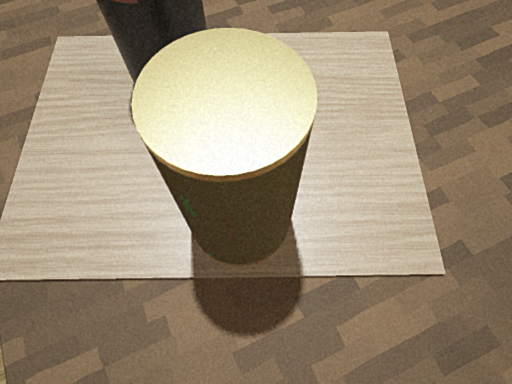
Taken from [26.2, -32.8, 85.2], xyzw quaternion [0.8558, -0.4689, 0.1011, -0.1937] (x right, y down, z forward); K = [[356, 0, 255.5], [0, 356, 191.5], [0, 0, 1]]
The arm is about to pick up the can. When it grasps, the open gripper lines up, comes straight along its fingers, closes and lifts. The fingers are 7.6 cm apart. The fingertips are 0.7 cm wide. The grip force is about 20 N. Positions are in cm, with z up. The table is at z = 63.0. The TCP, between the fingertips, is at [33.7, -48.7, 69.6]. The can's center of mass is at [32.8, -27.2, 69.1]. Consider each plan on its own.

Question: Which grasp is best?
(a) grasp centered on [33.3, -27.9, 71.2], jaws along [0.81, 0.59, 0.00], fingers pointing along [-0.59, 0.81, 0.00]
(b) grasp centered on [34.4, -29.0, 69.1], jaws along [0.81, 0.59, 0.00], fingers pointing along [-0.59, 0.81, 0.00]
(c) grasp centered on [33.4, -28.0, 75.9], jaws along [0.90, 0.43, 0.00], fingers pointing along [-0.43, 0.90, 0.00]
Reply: (a)

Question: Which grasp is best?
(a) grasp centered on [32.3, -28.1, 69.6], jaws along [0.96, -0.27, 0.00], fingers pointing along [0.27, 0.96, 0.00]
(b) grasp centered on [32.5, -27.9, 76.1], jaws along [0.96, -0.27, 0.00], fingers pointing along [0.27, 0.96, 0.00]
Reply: (a)
